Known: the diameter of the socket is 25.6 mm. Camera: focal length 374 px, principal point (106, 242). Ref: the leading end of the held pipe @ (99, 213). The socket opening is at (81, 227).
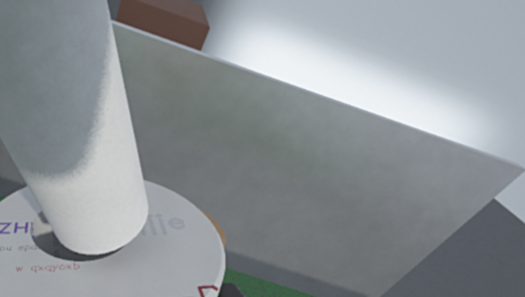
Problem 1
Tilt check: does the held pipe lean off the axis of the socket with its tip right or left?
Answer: Right
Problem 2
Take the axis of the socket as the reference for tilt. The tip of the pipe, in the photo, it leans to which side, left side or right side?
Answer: right
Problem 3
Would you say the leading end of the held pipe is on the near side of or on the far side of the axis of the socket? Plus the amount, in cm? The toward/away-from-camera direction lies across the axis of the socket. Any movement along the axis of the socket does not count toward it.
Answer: 0.24 cm to the near side
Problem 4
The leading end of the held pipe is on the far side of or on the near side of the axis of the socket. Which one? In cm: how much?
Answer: 0.24 cm to the near side
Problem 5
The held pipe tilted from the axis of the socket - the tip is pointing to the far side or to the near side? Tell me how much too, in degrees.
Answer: 14° to the far side
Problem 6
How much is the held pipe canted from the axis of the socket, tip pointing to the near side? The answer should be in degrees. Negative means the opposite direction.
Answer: -14
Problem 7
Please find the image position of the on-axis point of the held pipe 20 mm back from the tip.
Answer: (75, 149)
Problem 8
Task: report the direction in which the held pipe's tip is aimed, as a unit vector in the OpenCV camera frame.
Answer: [0.22, 0.56, 0.80]
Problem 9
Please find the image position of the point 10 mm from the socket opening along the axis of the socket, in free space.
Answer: (80, 193)
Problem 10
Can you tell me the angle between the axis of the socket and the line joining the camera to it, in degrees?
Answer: 52
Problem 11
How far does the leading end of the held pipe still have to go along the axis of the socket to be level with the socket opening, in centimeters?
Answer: 0.61 cm
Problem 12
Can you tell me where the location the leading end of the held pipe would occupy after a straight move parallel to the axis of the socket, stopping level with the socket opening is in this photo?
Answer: (99, 232)
